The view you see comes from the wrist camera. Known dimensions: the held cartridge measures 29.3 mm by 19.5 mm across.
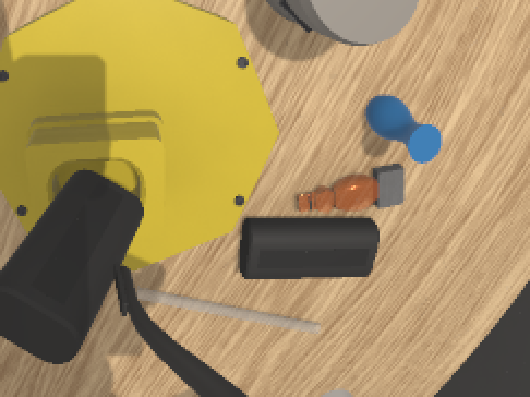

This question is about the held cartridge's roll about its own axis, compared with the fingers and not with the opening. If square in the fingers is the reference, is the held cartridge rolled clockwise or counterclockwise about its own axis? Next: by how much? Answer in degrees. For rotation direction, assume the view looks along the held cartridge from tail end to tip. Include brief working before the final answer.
Across its tip, its midline runs from [71, 182] to [137, 221]
Square in the fingers, that would run from [68, 193] to [141, 209]
So it's rolled about 21° clockwise
Final answer: Clockwise, 21 degrees
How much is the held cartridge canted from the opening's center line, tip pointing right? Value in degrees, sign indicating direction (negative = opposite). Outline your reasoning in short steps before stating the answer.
Tip at [104, 201]
50 mm back along its center line: [50, 290]
If it were straight, that would be at [100, 280]
The difference has a component of 49.4 px left
At about 3.6 px/mm, that's 49.4 / 3.6 = 13.7 mm
Its tail end leans asin(13.7 / 50) = 16° that way, so its tip points right
Final answer: +16
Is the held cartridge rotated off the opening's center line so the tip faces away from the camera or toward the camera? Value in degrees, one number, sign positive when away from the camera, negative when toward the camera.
-7
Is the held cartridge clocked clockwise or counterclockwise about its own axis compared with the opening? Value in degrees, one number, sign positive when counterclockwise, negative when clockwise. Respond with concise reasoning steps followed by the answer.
Across its tip, its midline runs from [71, 182] to [137, 221]
Matched to the opening, that would run from [68, 198] to [141, 205]
So it's rolled about 29° clockwise
Final answer: -29
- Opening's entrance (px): [96, 192]
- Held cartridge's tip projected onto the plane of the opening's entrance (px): [104, 196]
